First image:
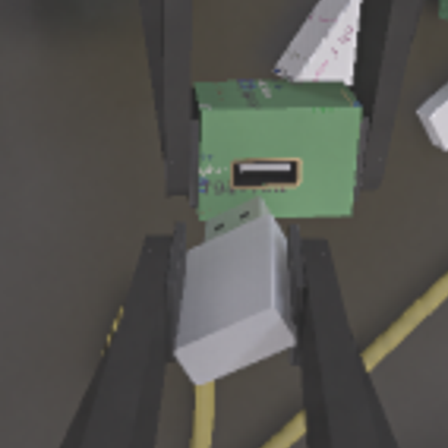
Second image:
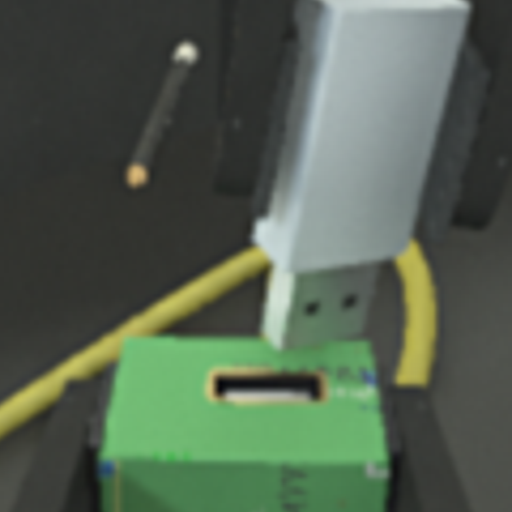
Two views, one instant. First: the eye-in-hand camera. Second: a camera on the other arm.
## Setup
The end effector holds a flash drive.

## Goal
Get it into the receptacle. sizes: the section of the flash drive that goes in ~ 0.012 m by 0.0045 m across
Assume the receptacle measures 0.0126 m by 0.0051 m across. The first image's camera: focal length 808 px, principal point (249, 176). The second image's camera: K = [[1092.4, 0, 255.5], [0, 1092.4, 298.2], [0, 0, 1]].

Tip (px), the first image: (238, 216)
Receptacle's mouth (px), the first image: (265, 173)
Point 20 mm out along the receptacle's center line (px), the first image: (283, 223)
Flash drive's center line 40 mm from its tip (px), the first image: (234, 339)
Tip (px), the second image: (312, 333)
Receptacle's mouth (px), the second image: (267, 386)
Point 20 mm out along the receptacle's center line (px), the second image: (272, 234)
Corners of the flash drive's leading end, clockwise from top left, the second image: (260, 331), (343, 316), (362, 335), (279, 353)
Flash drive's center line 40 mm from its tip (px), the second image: (382, 15)
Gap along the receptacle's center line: 2.1 mm
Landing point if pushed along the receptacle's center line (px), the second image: (311, 348)
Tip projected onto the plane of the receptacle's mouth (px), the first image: (236, 211)
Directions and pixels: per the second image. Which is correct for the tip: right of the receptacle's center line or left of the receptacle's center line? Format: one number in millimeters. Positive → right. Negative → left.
5.0
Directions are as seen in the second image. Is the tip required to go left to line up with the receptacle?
Yes
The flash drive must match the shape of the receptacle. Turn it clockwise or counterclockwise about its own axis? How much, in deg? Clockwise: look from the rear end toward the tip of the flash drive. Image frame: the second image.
Clockwise, 29°
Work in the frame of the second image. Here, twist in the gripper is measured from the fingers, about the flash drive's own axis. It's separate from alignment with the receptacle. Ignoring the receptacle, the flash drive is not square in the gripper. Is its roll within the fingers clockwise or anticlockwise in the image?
Anticlockwise
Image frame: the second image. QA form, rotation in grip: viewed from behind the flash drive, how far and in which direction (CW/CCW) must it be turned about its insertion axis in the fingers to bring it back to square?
29° CW
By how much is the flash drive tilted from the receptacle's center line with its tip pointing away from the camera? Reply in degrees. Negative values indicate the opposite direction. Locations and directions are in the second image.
1
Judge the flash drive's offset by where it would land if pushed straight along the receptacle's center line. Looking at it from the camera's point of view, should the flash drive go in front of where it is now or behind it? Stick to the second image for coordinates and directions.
front
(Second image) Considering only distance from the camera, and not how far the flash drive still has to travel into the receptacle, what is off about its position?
It is too far from the camera
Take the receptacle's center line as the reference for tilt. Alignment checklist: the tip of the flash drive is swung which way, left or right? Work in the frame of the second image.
left
